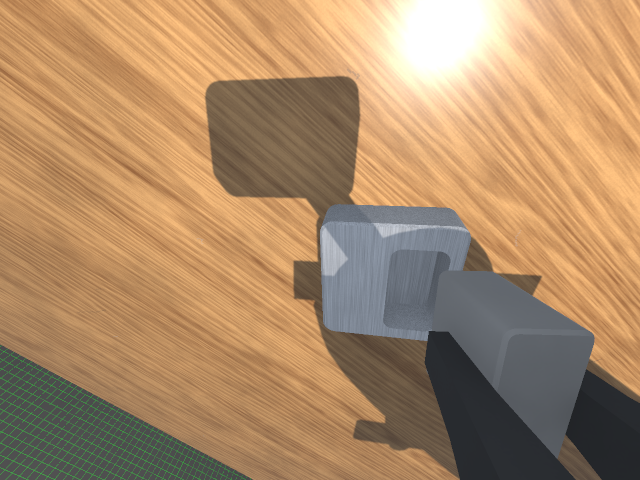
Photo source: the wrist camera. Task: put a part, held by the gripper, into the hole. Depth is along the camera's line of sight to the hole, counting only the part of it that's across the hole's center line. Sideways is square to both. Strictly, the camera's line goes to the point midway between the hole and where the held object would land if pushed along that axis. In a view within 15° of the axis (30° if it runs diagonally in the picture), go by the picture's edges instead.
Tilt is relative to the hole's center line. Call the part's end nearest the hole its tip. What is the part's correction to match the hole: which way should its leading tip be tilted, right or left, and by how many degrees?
Right, 13 degrees

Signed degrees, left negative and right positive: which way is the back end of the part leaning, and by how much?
+13°

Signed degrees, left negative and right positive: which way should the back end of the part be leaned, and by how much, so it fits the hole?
-13°

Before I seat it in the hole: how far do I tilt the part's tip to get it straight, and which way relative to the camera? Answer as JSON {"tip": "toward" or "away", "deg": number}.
{"tip": "toward", "deg": 11}

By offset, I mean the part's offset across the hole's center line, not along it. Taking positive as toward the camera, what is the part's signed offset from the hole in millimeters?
+5.0 mm

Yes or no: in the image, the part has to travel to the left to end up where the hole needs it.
Yes

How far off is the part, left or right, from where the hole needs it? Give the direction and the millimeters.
15.3 mm right
